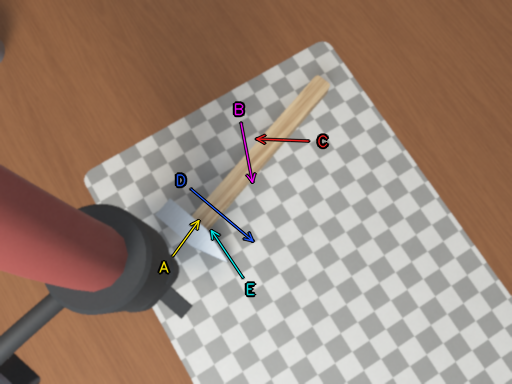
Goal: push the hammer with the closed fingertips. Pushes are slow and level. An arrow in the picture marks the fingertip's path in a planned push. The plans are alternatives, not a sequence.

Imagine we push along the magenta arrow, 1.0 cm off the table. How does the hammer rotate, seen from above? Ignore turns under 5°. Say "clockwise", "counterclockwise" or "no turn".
clockwise

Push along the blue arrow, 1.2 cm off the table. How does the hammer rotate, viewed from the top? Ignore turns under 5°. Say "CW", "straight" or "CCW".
CW
